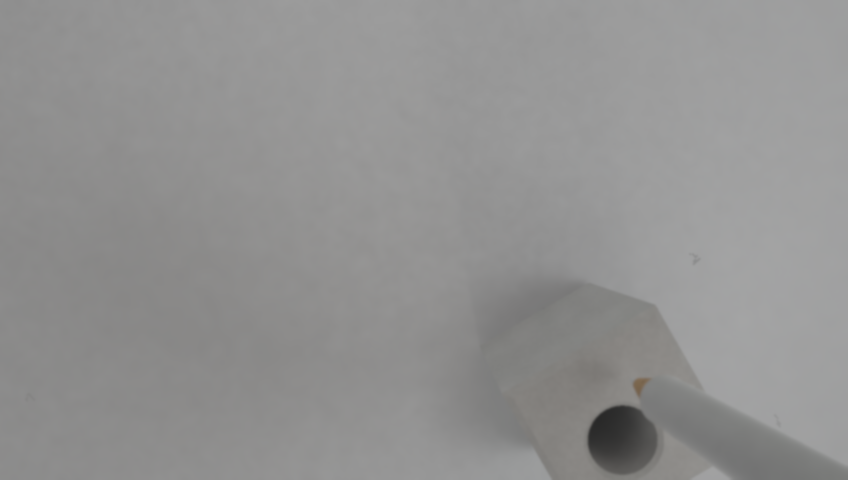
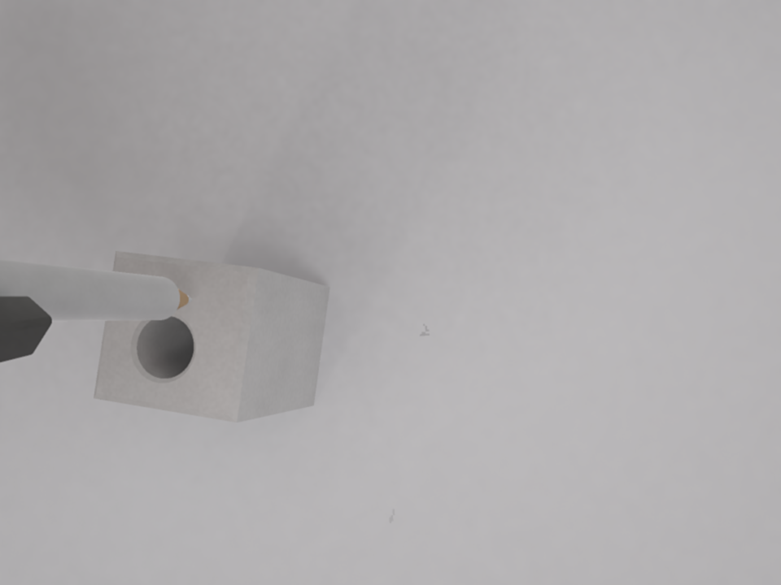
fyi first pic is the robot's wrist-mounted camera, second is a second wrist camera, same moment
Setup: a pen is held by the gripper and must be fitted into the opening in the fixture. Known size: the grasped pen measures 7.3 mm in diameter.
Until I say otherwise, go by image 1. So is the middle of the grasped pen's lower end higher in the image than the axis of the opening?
Yes
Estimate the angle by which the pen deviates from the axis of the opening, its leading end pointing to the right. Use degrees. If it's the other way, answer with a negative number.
-3.8
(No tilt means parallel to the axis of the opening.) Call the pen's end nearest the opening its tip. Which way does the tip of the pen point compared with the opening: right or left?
Left
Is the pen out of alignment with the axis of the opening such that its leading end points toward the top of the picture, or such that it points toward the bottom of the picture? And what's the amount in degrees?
0.2 degrees up
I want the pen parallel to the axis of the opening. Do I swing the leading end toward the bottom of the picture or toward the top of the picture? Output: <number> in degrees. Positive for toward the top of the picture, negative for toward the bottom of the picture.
-0.2
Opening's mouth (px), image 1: [623, 441]
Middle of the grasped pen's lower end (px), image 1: [632, 380]
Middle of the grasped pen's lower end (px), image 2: [190, 299]
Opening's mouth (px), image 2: [163, 347]
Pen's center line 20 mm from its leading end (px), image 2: [135, 297]
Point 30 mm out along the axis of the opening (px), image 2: [60, 346]
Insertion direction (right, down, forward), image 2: [0.22, 0.08, 0.97]
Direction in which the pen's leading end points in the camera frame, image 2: [0.17, 0.04, 0.98]
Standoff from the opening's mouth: 3 mm
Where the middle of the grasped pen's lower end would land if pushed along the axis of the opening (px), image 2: [198, 301]
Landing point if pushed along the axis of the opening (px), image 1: [626, 375]
